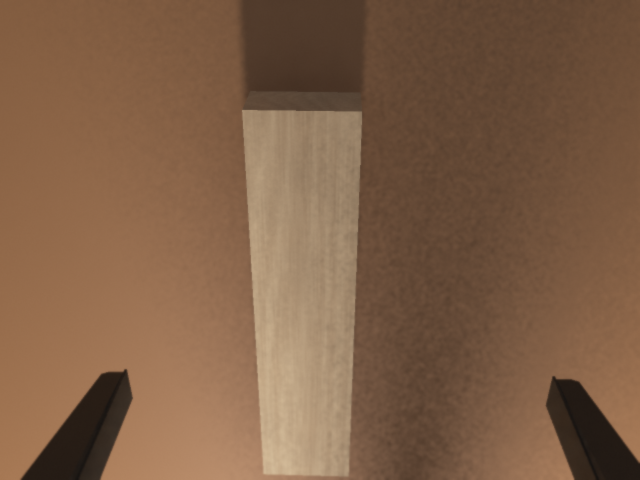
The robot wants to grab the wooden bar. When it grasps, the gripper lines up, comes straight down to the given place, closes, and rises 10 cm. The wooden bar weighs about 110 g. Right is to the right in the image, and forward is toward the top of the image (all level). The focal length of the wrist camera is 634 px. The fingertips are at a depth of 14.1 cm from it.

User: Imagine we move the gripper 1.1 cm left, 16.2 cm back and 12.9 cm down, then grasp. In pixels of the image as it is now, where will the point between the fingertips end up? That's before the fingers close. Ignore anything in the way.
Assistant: (313, 448)

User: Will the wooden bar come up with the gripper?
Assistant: Yes

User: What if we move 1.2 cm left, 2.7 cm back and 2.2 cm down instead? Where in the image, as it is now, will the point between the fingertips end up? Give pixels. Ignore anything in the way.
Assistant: (294, 404)

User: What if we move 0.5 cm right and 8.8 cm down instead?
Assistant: (354, 208)

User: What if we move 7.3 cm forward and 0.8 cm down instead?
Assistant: (343, 45)
